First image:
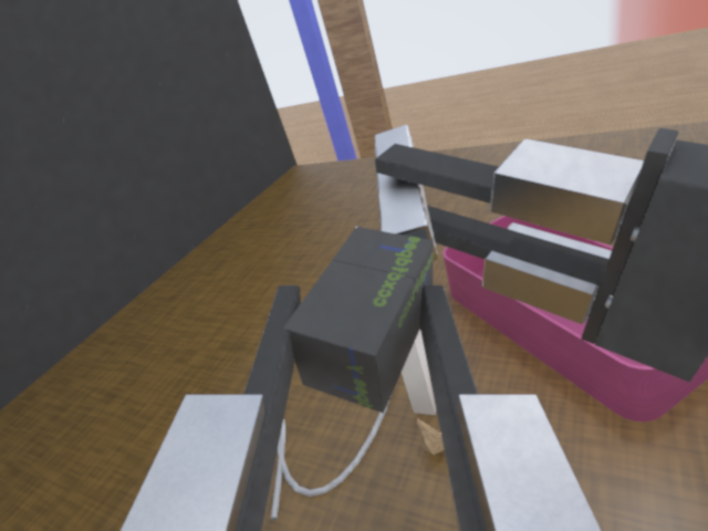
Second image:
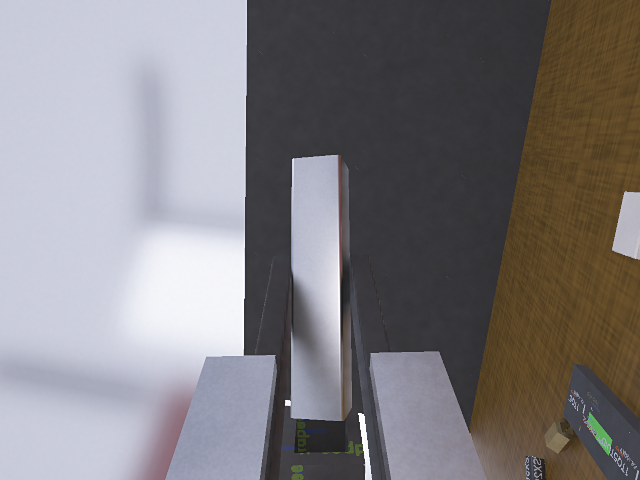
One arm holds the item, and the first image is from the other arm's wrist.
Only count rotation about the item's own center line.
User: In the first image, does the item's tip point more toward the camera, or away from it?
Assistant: toward
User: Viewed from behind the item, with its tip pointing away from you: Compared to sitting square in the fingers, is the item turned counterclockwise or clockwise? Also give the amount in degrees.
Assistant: clockwise, 13°
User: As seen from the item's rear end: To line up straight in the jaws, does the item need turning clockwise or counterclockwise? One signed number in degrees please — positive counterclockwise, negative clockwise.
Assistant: 13
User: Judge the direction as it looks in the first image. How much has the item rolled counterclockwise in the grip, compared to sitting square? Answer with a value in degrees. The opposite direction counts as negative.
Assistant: 13
